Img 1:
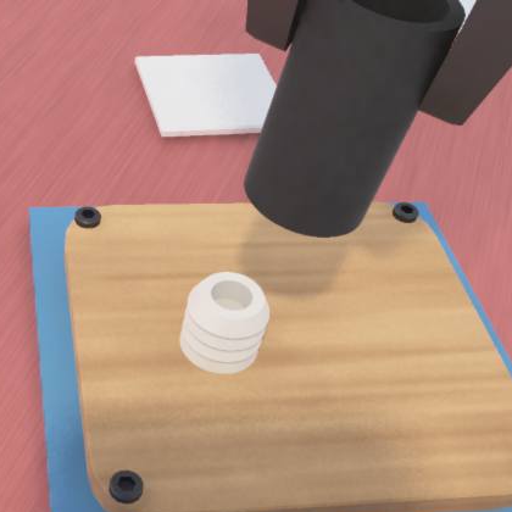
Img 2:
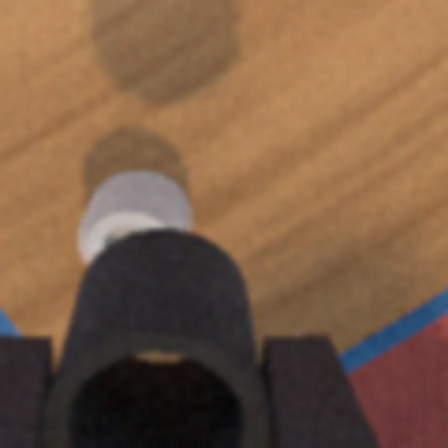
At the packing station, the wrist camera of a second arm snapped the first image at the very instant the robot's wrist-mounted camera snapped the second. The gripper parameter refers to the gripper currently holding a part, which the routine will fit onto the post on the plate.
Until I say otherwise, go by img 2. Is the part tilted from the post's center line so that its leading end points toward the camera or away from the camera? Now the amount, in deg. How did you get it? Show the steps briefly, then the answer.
If it were straight, the part would be seen about 26° from end-on
It's seen about 21° from end-on
Its tail end leans 26 - 21 = 5° toward the camera, so its leading end points away from the camera
=> Away, 5°
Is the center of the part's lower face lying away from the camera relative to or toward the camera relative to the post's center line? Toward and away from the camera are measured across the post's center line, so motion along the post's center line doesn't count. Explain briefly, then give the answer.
Img 2: leading end at (162, 303), post at (130, 250)
Img 1: leading end at (303, 197), post at (231, 295)
Let g be the gap along the axis, d the offset away from img 2's camera, and s the offset to the right in img 2
s ≈ 5.7 mm
In img 2 it looks 5.2 mm out along the axis: 0.4 g + 0.92 d - 0.04 s = 5.2
In img 1 it looks 18.0 mm out along the axis: 0.72 g - 0.63 d - 0.3 s = 18.0
Solving: g = 23.6 mm, d = -4.3 mm
=> Toward
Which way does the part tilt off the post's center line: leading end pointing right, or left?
Left
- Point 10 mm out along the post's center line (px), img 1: (242, 255)
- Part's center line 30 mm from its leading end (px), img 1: (379, 19)
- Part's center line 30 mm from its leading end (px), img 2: (157, 410)
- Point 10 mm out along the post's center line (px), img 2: (121, 278)
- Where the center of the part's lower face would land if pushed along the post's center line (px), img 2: (177, 233)
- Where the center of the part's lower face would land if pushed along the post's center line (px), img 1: (270, 299)
